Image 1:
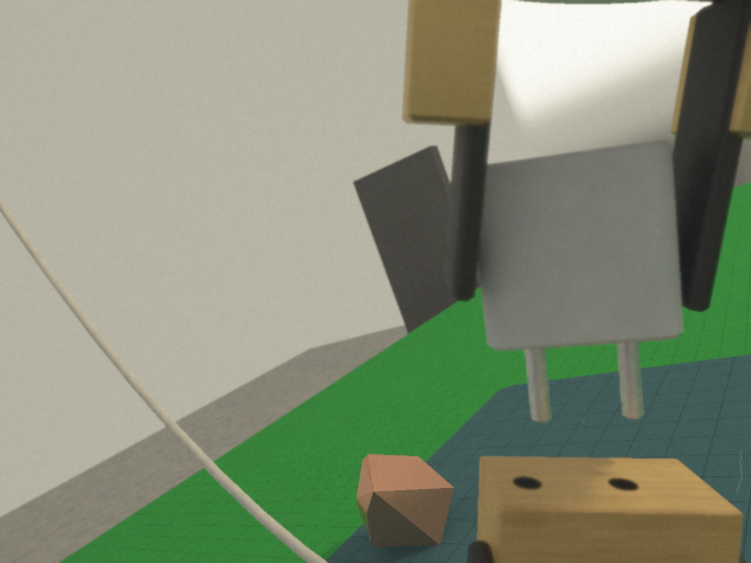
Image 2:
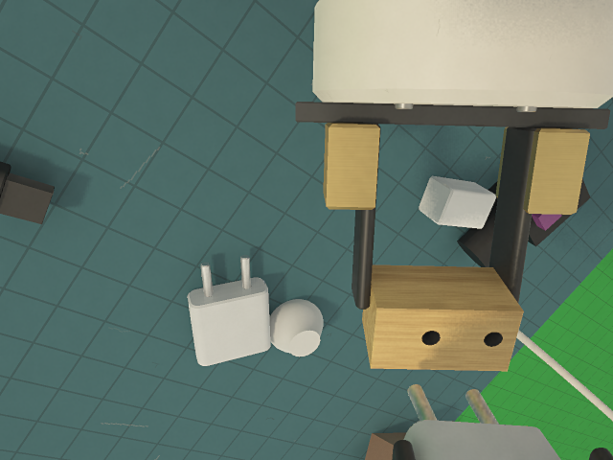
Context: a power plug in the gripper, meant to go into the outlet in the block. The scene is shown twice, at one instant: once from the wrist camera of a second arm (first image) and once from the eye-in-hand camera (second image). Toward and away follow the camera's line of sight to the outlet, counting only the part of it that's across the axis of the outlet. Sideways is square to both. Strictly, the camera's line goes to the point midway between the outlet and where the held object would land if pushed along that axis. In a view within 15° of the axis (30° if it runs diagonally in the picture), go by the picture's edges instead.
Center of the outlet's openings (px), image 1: [575, 483]
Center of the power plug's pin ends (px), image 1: [586, 418]
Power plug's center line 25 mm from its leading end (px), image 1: [576, 306]
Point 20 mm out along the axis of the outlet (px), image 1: [580, 385]
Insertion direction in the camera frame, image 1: [-0.01, 0.99, 0.12]
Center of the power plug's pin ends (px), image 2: [443, 391]
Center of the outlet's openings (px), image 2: [462, 338]
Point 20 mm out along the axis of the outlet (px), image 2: [484, 387]
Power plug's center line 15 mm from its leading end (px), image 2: [464, 432]
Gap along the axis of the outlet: 9 mm
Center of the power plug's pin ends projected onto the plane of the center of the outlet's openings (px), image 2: [435, 369]
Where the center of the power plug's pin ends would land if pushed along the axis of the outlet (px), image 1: [584, 457]
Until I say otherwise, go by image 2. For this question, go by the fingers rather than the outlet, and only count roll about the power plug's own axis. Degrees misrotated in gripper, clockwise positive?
+12°
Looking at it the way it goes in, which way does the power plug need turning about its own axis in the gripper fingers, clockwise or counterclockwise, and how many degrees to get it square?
12° counterclockwise
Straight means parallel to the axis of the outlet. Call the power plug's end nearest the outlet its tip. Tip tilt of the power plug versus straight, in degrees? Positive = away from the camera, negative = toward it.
-3°
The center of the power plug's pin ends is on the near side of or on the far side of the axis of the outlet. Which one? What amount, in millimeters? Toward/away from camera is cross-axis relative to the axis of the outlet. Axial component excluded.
9 mm to the far side
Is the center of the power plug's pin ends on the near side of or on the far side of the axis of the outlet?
Far side
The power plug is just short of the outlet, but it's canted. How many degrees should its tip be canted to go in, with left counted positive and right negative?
-7°
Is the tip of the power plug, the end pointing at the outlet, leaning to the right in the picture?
No
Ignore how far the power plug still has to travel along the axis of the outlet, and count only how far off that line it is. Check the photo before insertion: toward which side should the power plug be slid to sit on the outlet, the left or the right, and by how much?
The right, 11 mm
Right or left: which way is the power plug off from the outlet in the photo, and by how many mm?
Left, 11 mm
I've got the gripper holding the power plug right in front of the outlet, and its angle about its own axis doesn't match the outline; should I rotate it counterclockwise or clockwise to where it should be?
Rotate it 12° counterclockwise.
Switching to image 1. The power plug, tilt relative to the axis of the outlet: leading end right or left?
Right
